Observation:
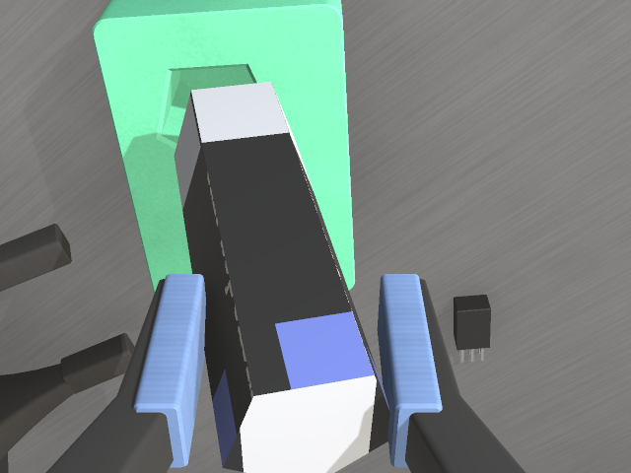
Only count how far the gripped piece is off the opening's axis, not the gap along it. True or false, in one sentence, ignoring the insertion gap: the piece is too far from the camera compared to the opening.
False, it is not too far from the camera.
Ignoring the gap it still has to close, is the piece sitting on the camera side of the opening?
Yes
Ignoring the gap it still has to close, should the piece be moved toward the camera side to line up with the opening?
No
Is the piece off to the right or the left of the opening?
It's off to the right.
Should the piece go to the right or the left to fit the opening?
It should go to the left.
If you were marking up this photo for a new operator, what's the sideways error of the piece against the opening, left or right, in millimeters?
Right, 5.1 mm
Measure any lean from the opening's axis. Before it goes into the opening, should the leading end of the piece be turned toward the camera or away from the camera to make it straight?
away
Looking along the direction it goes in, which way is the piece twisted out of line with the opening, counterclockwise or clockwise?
It's twisted 4° clockwise out of line.
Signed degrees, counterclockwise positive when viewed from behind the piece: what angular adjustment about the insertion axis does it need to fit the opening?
+4
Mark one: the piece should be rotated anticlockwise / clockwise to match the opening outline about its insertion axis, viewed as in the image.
anticlockwise
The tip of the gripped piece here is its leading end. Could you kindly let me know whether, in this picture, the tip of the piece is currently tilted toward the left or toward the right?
The tip is tilted toward the left.
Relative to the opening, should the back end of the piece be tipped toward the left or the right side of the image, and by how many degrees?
Toward the left side, 14 degrees
